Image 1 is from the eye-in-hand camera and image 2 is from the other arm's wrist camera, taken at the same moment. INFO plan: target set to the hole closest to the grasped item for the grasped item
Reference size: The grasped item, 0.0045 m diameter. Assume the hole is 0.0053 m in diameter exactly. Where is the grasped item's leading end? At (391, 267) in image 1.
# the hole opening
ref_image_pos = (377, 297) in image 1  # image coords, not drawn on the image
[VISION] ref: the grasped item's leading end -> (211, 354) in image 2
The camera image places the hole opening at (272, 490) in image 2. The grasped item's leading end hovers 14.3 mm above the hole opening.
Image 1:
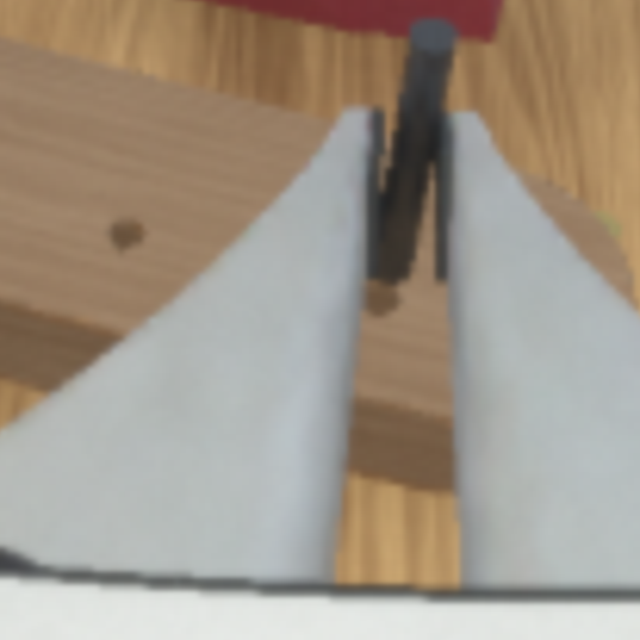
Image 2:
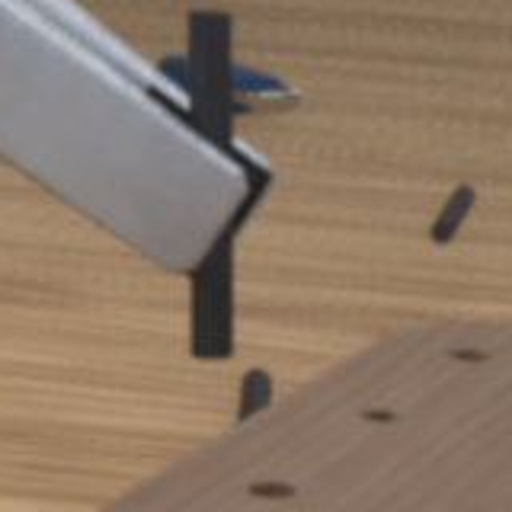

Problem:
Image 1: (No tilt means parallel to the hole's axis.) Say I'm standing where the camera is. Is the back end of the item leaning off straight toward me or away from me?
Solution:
Toward

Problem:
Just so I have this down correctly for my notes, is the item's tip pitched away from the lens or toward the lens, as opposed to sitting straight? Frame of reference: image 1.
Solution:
Away

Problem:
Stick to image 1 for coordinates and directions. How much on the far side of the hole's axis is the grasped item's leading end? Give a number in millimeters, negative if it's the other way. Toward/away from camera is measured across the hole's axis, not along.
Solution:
-6.8

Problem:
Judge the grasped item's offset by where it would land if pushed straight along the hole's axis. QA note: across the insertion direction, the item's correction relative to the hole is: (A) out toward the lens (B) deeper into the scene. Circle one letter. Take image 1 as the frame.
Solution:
B
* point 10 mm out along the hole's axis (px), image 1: (389, 243)
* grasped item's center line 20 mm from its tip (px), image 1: (414, 144)
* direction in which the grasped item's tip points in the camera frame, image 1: [-0.13, 0.71, 0.69]
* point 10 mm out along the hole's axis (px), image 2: (274, 401)
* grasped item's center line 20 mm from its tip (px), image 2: (210, 164)
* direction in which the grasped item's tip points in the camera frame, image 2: [-0.05, 0.94, 0.35]
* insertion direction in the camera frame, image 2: [-0.07, 0.92, 0.38]
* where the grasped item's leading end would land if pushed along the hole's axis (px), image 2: (210, 482)
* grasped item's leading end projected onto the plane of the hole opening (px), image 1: (373, 345)

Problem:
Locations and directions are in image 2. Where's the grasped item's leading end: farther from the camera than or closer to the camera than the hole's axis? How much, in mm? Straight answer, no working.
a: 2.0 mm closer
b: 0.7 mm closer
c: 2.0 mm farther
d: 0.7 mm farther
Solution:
c

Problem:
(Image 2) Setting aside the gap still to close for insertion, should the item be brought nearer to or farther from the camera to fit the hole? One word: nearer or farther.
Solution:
nearer
